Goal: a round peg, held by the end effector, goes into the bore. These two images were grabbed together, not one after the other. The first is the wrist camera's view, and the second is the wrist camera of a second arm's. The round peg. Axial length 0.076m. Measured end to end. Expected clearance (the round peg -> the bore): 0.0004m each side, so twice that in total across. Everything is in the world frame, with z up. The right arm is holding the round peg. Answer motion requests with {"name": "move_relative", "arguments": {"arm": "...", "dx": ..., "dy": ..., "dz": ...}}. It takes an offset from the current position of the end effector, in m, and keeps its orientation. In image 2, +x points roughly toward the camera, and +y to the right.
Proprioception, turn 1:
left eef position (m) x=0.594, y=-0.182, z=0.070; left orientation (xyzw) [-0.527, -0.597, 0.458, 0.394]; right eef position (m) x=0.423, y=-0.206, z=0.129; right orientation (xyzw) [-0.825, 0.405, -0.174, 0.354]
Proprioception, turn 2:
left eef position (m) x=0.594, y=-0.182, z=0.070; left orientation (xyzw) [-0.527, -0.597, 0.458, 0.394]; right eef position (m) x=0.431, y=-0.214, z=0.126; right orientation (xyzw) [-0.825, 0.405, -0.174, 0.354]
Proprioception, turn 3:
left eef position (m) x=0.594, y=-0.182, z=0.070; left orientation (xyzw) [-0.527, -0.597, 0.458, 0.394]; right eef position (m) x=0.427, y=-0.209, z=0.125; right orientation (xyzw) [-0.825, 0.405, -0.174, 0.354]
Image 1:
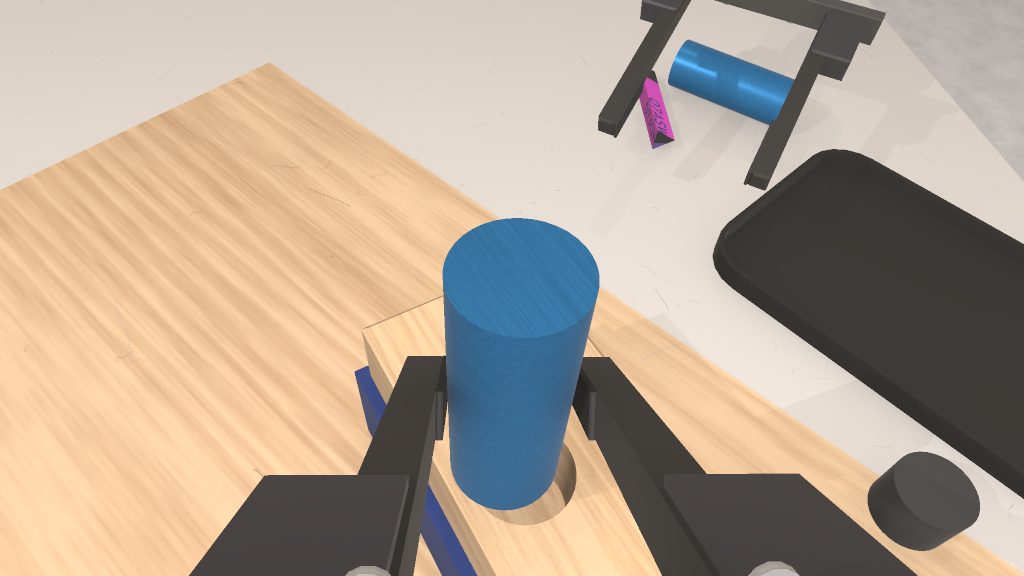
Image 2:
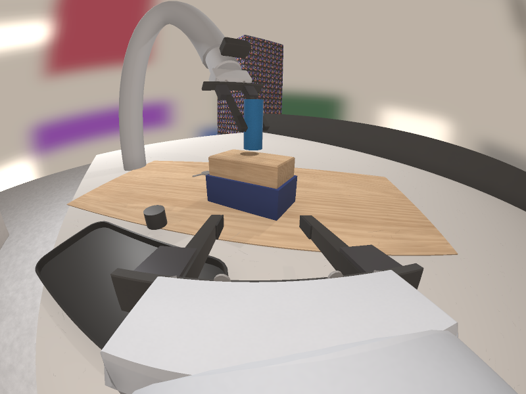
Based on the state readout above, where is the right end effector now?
x=0.427, y=-0.209, z=0.125

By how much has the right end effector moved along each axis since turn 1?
x=0.004, y=-0.003, z=-0.004

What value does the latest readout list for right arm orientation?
[-0.825, 0.405, -0.174, 0.354]
